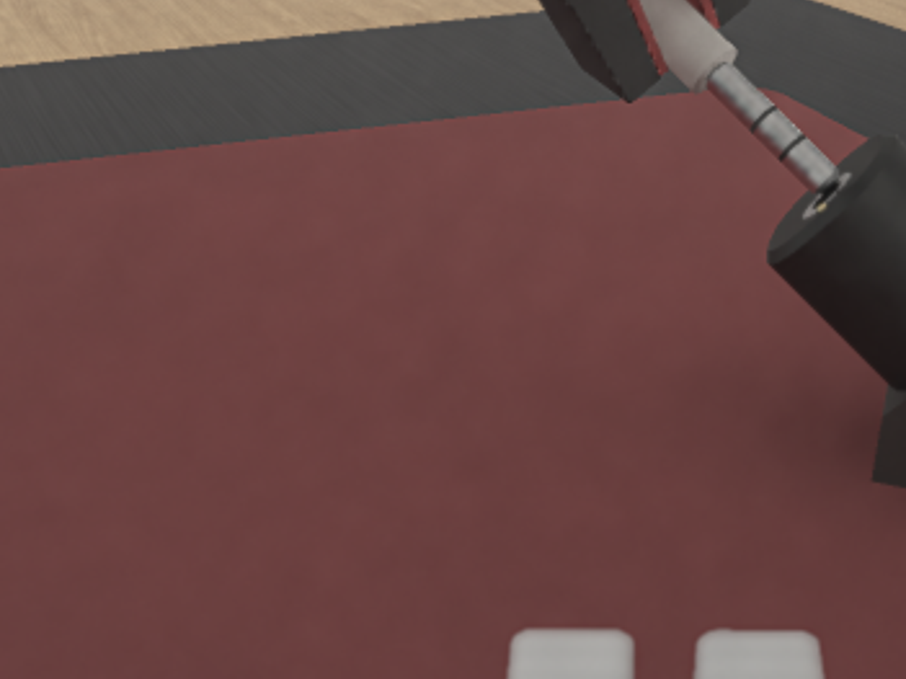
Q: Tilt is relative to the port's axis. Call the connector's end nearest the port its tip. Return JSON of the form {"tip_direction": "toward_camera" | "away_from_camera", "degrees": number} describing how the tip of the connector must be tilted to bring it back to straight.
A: {"tip_direction": "away_from_camera", "degrees": 17.4}
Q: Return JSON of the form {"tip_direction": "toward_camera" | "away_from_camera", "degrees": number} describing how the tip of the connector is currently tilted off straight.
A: {"tip_direction": "toward_camera", "degrees": 17.4}
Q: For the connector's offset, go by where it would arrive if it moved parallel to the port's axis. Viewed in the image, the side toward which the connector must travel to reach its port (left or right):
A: Left
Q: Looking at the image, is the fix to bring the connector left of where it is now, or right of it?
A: The fix is to bring it left.
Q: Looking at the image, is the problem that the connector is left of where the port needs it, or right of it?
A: It's right of it.
